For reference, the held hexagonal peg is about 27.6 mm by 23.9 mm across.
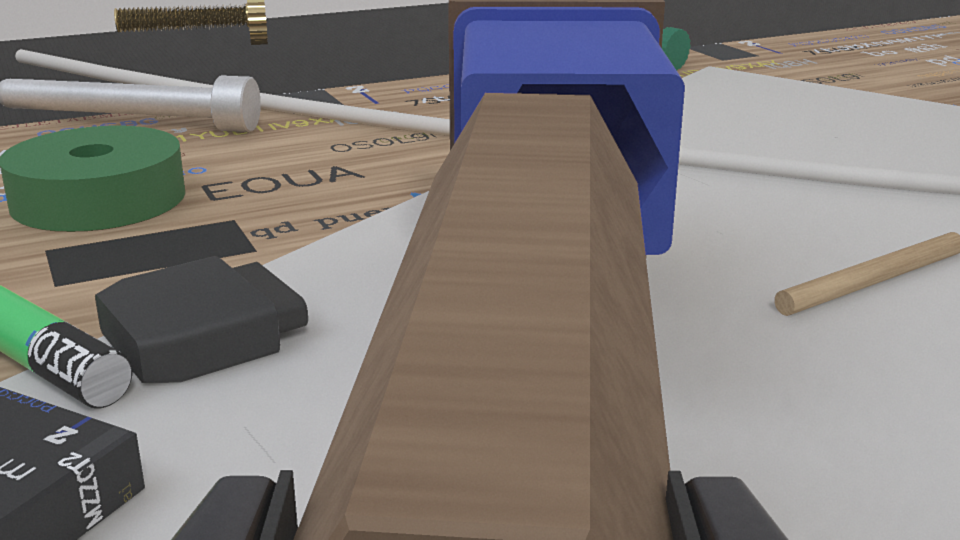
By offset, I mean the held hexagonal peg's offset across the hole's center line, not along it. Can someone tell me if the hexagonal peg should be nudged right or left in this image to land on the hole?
It should be nudged right.
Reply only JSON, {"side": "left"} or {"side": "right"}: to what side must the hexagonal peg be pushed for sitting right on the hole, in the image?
{"side": "right"}
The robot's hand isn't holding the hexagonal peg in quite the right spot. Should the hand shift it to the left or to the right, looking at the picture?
It should shift it to the right.
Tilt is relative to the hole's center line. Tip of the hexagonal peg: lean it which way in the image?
Left
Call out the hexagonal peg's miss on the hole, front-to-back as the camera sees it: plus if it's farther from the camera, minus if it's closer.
-4.3 mm
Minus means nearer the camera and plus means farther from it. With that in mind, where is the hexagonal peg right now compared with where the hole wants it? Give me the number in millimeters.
-4.3 mm
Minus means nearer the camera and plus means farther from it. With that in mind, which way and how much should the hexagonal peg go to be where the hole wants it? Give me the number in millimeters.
+4.3 mm
